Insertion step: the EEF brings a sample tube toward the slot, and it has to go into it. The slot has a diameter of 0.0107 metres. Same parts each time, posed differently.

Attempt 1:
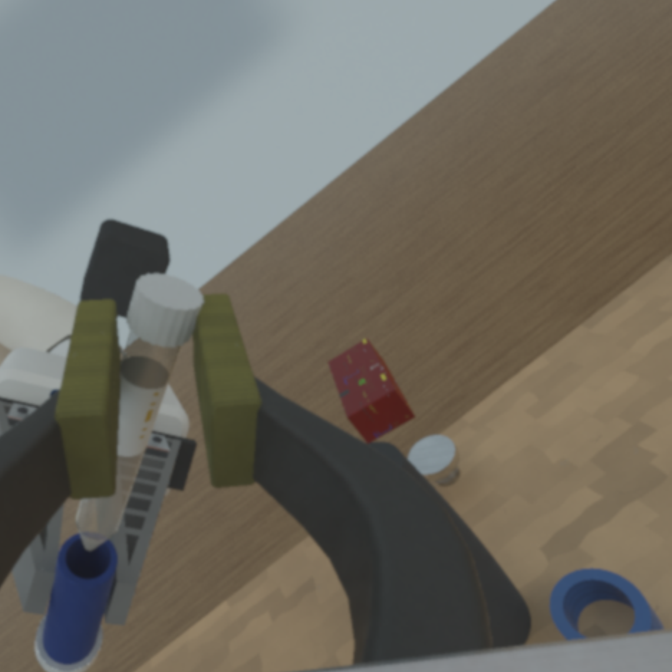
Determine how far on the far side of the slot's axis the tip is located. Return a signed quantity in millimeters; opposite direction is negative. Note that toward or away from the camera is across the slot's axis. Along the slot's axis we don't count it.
0.3
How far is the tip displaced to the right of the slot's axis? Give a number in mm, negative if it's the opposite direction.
-0.3
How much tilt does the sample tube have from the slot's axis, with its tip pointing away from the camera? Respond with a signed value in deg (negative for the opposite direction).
0
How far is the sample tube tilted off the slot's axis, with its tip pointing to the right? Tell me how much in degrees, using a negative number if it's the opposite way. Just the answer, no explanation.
-3

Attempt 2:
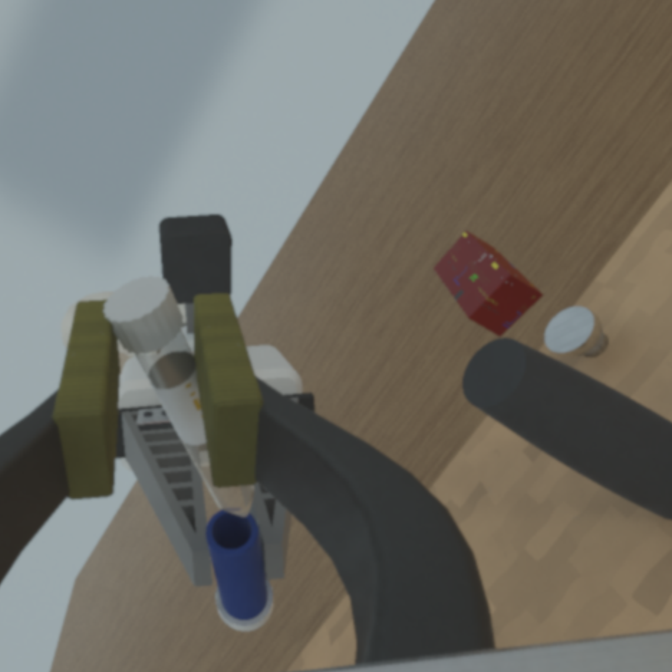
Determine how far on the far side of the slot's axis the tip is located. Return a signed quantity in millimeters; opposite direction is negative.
-4.1
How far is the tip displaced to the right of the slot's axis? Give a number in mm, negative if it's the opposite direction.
3.9
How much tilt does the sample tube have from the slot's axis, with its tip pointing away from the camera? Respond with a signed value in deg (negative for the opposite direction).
3
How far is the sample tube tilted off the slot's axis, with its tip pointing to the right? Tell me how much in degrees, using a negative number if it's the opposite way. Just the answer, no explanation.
10

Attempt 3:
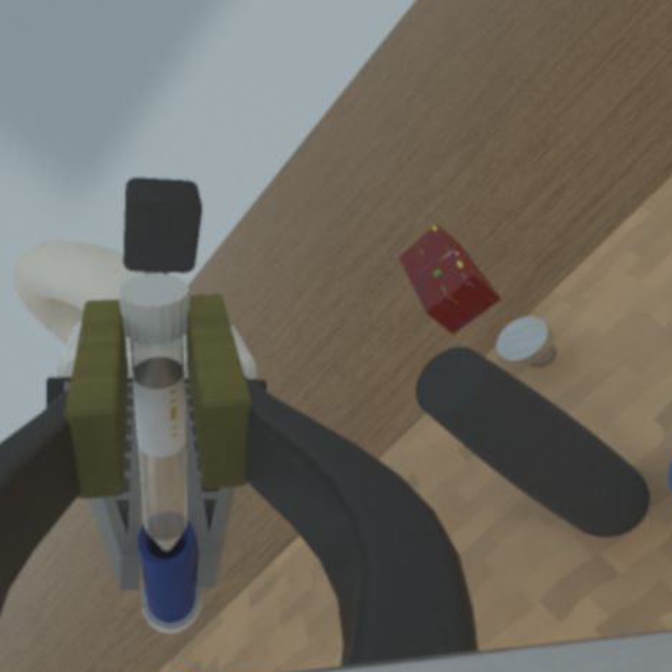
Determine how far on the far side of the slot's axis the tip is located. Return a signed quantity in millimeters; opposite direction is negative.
-4.0
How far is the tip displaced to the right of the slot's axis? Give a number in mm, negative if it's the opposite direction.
0.0
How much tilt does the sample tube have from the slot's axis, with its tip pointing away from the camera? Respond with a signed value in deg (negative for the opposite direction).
-8
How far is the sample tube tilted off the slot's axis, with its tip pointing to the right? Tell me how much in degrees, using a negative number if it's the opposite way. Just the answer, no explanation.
-1

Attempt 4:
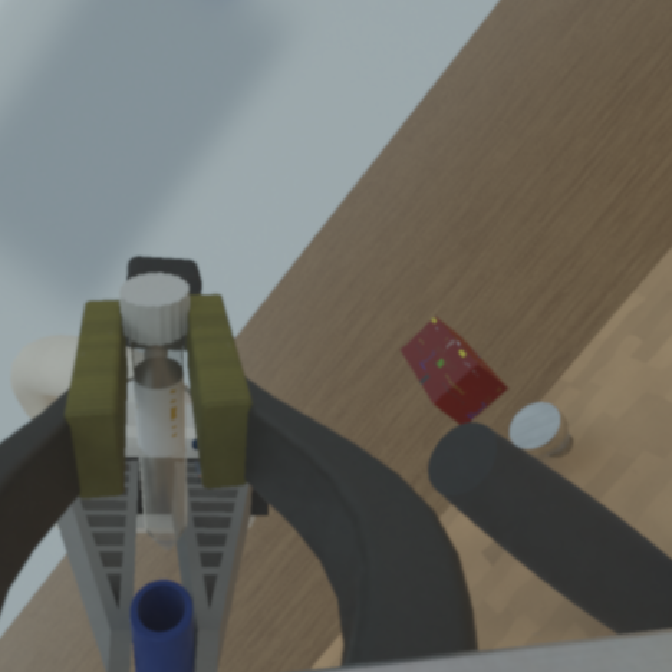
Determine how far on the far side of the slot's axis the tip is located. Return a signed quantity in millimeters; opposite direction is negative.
11.2
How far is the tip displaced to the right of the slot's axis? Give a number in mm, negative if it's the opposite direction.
2.0
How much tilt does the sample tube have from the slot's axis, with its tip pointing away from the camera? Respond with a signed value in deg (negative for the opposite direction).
4

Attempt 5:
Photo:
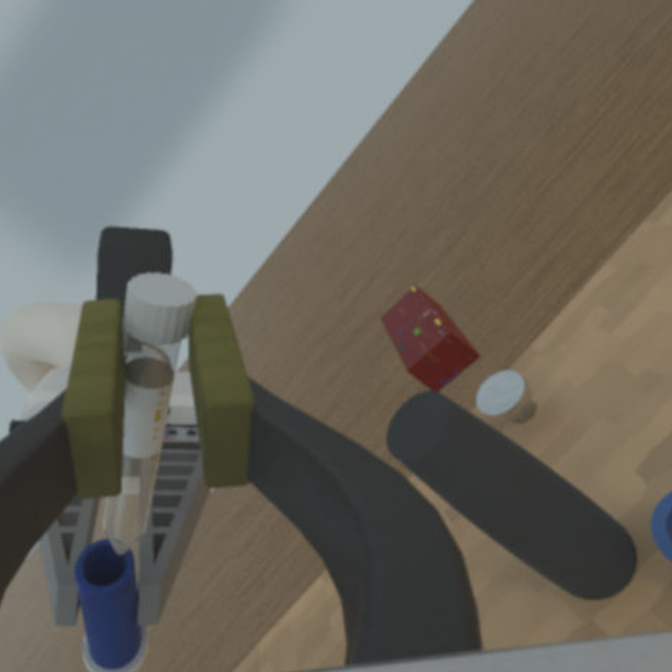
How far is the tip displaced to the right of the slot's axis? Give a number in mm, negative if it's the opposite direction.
4.1
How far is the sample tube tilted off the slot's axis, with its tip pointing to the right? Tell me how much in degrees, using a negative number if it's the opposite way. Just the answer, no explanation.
-10

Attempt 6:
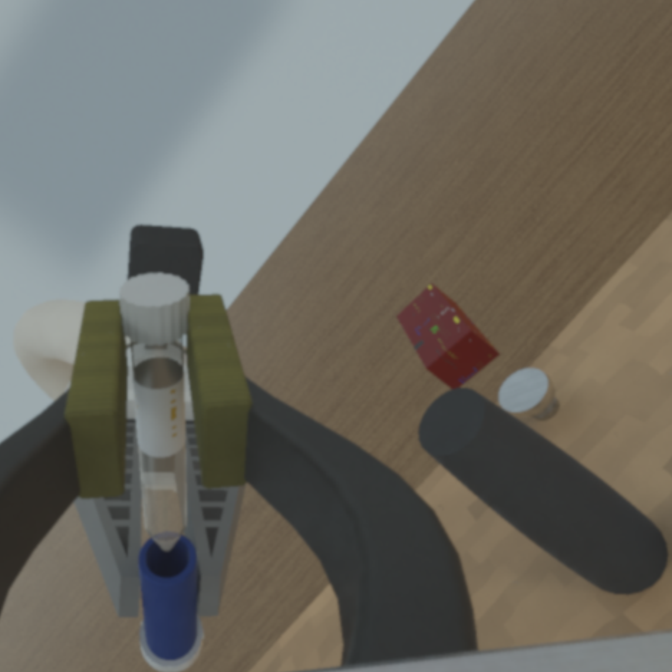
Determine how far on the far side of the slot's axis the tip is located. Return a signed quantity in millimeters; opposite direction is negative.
0.0
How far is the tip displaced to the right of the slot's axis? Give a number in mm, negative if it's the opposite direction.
0.0
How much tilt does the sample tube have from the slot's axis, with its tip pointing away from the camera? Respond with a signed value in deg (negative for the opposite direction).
0
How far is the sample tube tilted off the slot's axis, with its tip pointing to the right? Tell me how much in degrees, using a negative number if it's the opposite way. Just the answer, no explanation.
0

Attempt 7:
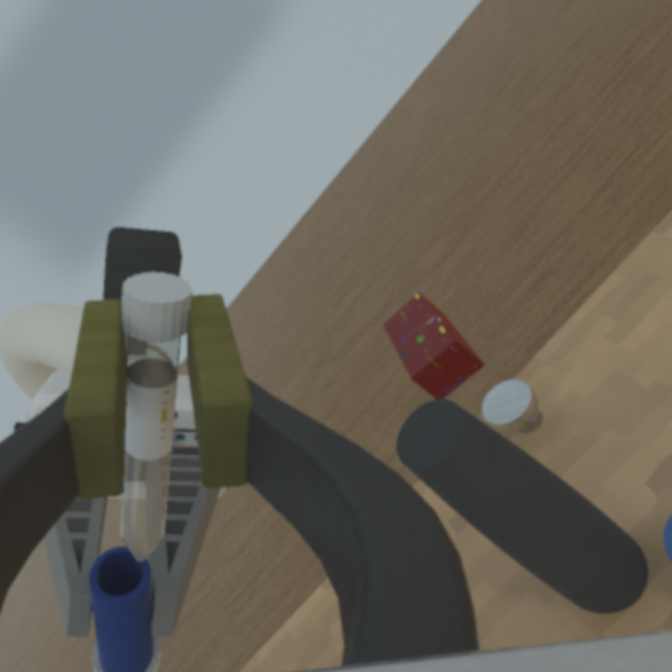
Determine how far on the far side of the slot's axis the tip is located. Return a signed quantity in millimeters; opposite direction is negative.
1.8
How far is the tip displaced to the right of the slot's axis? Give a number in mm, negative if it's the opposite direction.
5.1
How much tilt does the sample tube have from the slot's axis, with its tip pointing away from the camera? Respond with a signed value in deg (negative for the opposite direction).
-2
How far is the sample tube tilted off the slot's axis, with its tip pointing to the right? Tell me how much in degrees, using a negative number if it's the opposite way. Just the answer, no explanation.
-5

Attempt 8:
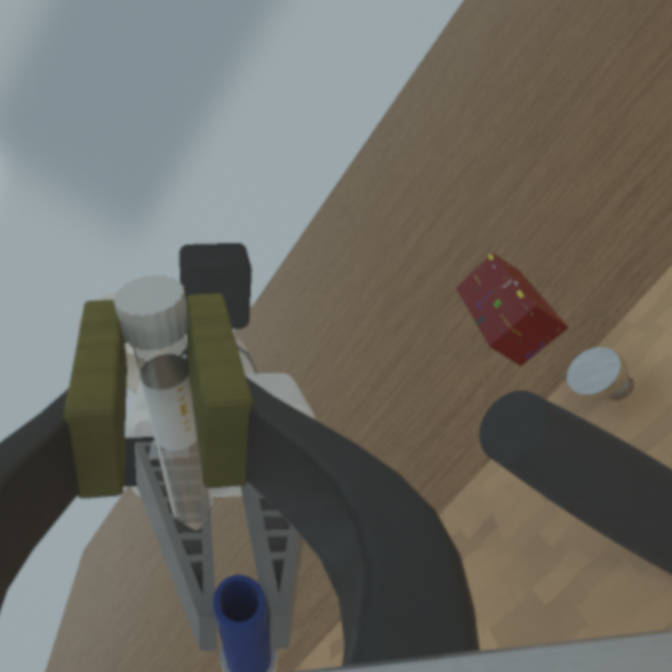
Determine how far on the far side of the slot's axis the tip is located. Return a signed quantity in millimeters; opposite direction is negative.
5.5
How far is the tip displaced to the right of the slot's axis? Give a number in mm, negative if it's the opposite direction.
-6.9
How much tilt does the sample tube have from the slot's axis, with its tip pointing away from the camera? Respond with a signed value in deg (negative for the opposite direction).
1
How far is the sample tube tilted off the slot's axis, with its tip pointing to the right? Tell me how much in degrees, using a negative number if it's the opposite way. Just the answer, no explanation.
-1
